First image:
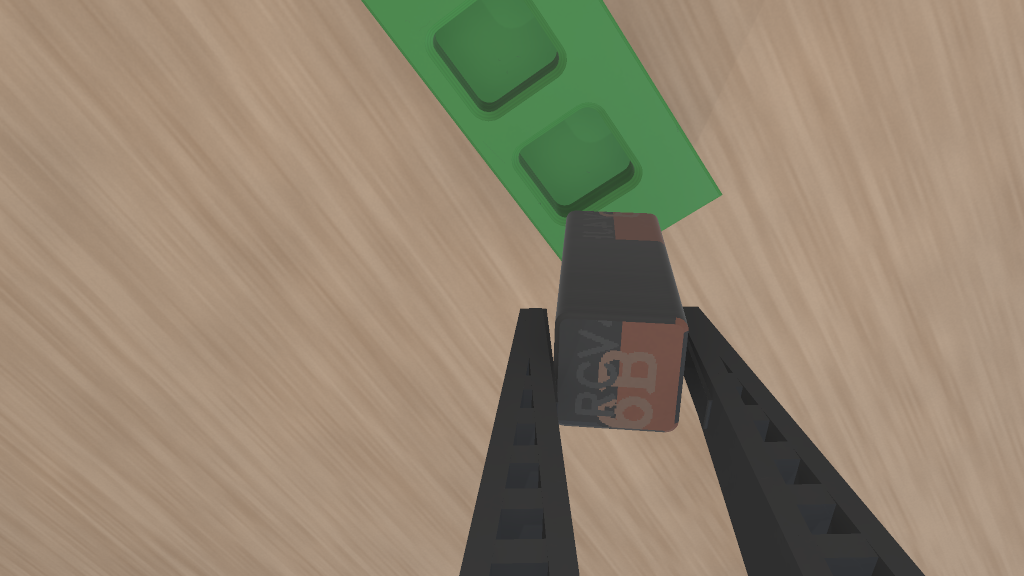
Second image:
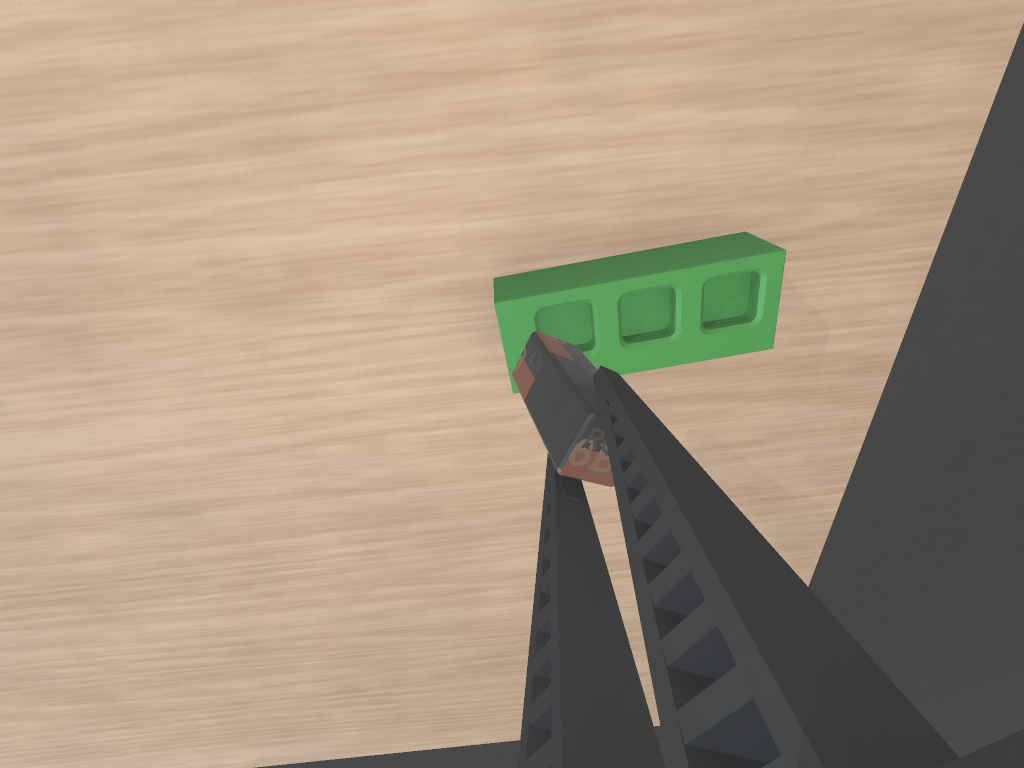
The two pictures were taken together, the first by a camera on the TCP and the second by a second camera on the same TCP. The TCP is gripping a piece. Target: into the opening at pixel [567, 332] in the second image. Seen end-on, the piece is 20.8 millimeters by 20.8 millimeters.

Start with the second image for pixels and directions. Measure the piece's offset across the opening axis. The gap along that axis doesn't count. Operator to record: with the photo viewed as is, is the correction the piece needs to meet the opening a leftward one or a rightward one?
Rightward
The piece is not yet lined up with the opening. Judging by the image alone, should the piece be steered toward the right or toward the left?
Toward the right
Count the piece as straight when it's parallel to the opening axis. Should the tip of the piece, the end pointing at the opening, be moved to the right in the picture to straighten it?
Yes
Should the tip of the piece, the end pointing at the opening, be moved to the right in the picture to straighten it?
Yes
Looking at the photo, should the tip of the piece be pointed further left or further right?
It should be pointed further right.
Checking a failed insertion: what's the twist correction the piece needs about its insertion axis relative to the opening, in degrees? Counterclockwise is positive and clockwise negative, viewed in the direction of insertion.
36°
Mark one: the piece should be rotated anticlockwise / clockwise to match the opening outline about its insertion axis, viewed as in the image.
anticlockwise
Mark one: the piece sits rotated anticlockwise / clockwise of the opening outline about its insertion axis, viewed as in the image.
clockwise
